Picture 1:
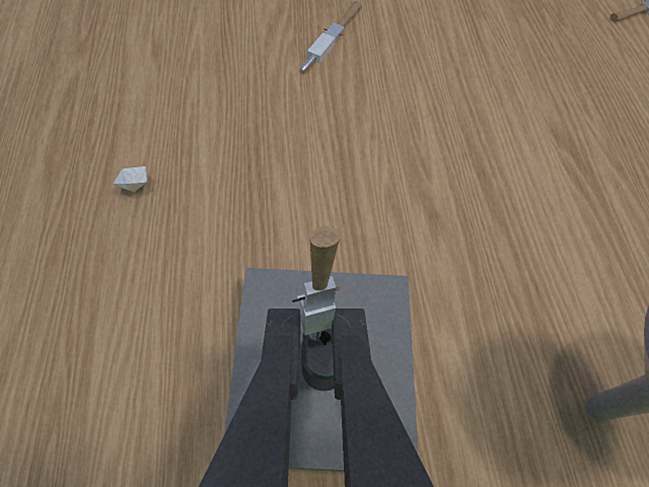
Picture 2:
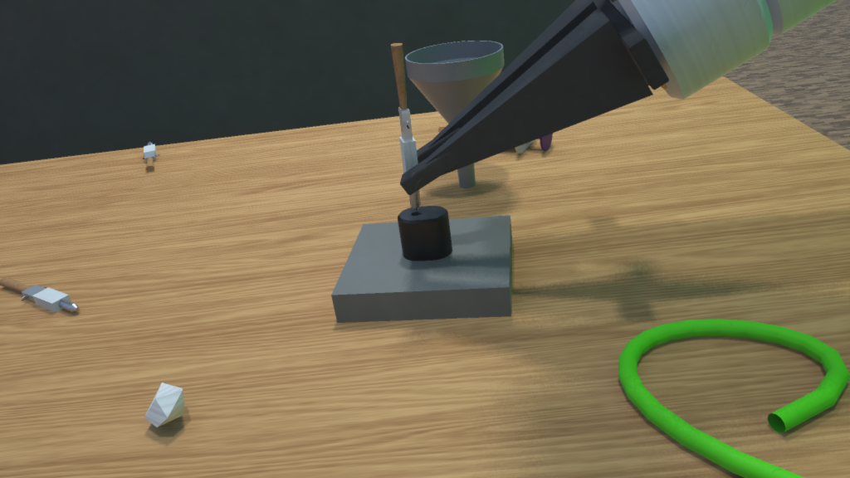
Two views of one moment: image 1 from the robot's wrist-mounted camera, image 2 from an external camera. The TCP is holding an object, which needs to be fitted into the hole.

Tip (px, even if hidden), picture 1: [314, 335]
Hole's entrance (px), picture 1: [324, 337]
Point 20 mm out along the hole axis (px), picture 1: [327, 318]
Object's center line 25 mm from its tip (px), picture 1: [317, 312]
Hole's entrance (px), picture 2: [415, 213]
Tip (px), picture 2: [415, 209]
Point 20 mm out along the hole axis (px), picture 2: [409, 173]
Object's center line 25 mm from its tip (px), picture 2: [409, 157]
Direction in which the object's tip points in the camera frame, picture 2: [0.10, 0.89, 0.44]
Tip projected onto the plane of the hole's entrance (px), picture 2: [416, 217]
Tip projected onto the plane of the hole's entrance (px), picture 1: [314, 339]
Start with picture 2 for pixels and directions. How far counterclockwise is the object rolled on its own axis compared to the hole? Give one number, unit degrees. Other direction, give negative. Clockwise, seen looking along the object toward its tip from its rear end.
+19.1
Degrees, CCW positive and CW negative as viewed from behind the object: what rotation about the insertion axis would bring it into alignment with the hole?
-19.1°
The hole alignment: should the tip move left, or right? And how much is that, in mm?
0.2 mm left
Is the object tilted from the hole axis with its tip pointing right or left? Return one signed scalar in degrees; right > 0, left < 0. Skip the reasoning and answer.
-1.4
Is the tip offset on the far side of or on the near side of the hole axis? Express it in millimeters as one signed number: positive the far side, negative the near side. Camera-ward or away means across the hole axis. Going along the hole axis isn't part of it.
-3.9
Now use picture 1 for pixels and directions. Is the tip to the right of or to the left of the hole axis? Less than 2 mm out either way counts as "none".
Left
